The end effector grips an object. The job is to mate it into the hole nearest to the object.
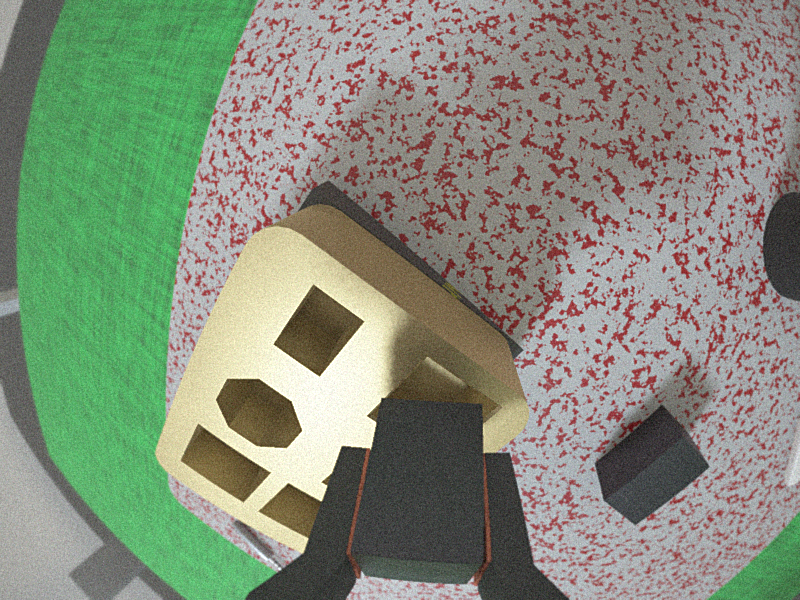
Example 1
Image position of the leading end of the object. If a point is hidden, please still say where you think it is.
(430, 428)

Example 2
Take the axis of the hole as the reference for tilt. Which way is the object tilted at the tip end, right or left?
Right

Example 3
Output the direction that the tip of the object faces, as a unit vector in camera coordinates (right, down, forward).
[0.12, -0.59, 0.80]

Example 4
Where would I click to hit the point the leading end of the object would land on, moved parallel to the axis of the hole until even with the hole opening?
(430, 408)

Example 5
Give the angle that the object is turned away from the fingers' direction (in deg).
7

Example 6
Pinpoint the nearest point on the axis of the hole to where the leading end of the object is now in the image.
(433, 432)

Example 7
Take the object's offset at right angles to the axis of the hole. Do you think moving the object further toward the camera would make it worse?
Yes

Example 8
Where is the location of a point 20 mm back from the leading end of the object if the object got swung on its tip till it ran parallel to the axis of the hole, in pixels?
(427, 493)

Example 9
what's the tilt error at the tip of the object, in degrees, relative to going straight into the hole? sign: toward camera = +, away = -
+14°

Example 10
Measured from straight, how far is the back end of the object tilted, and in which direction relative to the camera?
14°, away from the camera

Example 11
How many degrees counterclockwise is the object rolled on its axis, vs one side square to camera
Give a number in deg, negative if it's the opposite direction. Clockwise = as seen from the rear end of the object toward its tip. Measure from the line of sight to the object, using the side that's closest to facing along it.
1

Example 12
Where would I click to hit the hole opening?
(433, 413)

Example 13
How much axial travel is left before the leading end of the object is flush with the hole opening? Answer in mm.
7.7 mm
